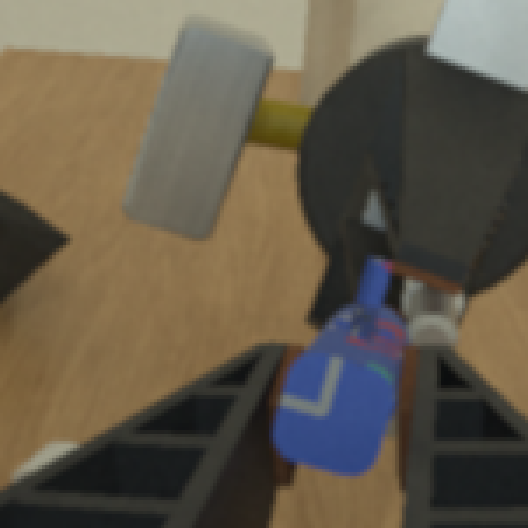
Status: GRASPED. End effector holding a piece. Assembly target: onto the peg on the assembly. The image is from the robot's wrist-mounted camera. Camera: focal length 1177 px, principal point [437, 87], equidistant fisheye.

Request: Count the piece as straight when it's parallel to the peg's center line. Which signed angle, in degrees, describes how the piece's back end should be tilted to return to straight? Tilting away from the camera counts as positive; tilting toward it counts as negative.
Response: +9.8°
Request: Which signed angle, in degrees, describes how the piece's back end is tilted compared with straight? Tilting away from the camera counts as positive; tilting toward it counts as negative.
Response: -9.8°
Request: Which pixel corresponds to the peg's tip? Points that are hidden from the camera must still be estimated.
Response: [431, 342]
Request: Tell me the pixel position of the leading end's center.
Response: [366, 346]
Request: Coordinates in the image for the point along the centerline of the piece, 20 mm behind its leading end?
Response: [355, 368]
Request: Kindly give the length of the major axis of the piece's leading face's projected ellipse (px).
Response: 88
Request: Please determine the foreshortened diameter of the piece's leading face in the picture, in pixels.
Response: 86
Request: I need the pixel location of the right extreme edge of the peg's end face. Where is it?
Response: [448, 344]
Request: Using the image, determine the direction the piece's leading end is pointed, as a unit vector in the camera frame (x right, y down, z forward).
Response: [0.00, 0.09, 1.00]
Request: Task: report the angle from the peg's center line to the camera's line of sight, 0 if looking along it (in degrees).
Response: 17.3
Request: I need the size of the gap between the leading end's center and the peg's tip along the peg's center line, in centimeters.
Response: 0.49
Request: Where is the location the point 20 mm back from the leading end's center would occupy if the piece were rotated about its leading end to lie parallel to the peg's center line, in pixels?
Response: [355, 395]
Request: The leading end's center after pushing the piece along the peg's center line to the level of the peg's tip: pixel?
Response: [369, 335]
